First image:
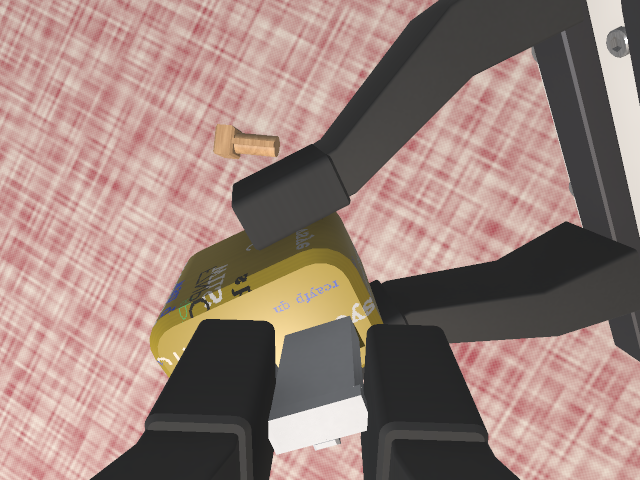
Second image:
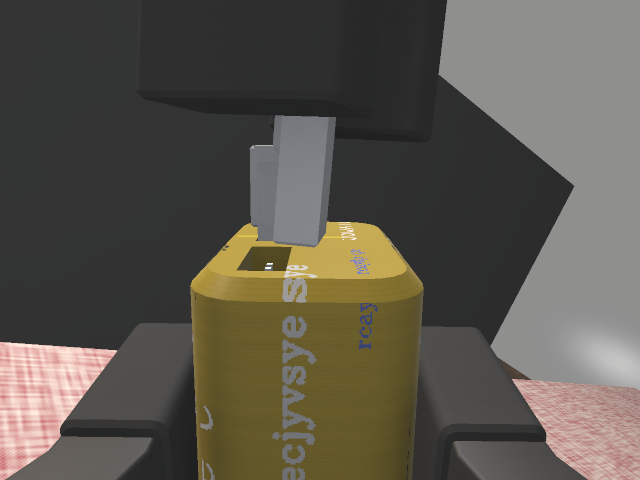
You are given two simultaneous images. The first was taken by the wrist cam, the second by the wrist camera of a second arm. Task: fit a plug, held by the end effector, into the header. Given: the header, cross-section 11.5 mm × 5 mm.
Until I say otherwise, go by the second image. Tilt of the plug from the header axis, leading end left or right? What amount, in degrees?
left, 4°
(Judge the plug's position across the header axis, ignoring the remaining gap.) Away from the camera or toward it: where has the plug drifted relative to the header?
Toward it
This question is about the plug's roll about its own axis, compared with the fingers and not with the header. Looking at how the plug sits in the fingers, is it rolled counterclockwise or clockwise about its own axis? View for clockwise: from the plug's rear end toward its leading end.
counterclockwise
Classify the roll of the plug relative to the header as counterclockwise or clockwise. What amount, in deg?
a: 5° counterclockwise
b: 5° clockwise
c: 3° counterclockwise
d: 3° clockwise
b
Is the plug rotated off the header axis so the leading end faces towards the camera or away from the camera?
towards
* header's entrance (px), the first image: [328, 348]
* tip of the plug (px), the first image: [321, 336]
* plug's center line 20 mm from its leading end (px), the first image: [317, 422]
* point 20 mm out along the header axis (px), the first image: [339, 437]
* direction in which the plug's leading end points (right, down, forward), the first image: [0.03, -0.32, 0.95]
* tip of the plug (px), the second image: [301, 238]
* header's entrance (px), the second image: [267, 257]
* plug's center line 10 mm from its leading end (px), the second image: [309, 148]
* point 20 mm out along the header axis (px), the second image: [265, 72]
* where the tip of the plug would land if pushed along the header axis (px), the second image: [301, 259]
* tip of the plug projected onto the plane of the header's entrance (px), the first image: [321, 328]
